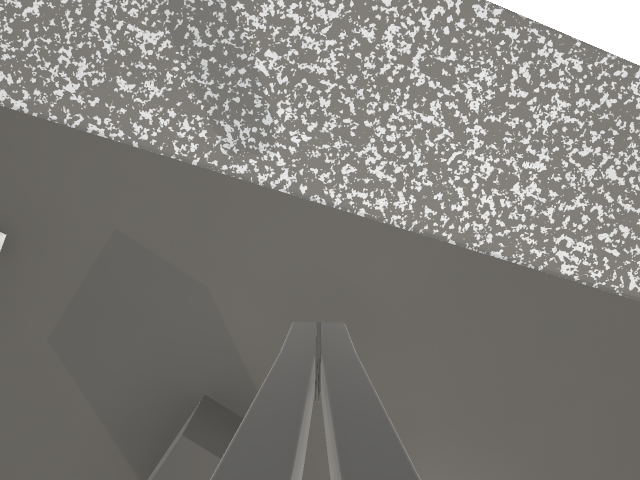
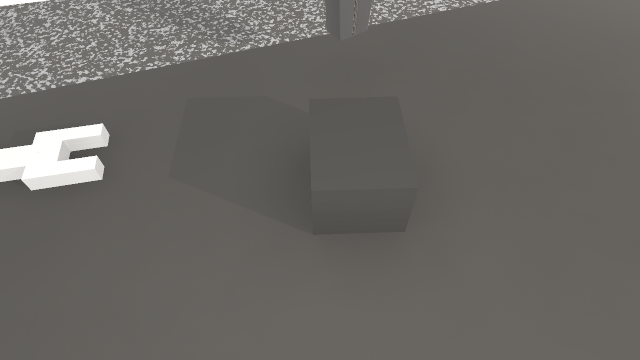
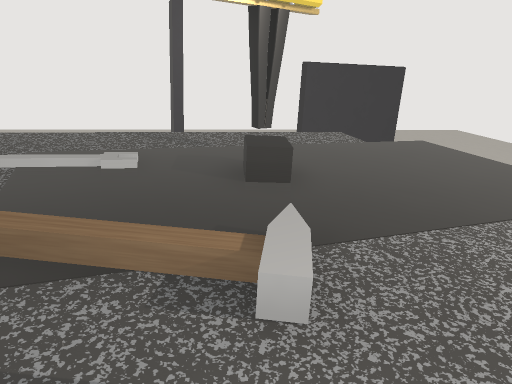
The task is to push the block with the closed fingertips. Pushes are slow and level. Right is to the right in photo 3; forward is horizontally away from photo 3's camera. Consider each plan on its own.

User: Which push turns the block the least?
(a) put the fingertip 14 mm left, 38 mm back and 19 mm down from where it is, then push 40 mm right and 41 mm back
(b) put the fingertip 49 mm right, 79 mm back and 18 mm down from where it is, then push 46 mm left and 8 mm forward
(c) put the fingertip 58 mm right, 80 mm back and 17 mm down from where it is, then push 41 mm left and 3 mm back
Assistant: (c)

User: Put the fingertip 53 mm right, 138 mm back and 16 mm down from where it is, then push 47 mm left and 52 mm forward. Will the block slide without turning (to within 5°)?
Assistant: Yes.

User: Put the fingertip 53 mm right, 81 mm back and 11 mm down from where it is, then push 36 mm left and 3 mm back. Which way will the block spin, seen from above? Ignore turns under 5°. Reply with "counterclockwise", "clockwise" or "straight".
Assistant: straight

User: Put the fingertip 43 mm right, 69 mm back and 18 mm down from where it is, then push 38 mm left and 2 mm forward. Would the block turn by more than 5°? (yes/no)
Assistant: yes

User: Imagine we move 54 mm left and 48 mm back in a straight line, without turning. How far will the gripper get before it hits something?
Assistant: All the way

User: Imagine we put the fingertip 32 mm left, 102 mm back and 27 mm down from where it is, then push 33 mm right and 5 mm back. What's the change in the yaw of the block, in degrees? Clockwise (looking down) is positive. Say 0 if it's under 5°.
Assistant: -42
